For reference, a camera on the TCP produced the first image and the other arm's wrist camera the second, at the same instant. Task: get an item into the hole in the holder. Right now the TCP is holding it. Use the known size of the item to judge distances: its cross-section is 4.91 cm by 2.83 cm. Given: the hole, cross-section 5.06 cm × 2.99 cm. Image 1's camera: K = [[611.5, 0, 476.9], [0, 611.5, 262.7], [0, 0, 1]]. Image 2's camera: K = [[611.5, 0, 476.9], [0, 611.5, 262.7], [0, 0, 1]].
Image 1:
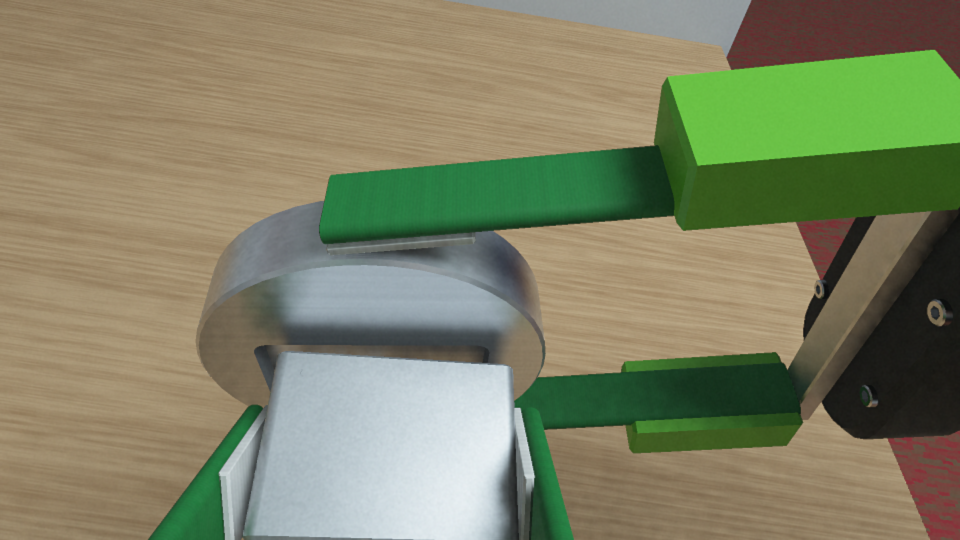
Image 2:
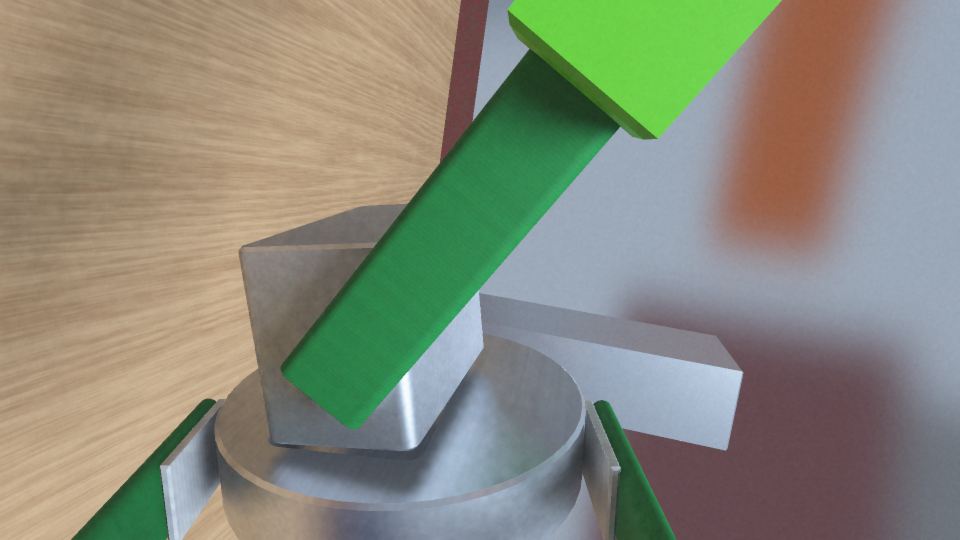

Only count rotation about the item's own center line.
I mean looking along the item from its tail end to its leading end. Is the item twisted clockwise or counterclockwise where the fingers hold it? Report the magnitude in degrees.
Clockwise, 7°
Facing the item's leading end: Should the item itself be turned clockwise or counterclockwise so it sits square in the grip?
Clockwise
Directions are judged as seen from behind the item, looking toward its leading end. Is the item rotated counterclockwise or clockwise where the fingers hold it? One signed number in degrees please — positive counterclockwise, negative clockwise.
-7
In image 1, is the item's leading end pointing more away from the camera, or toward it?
Away
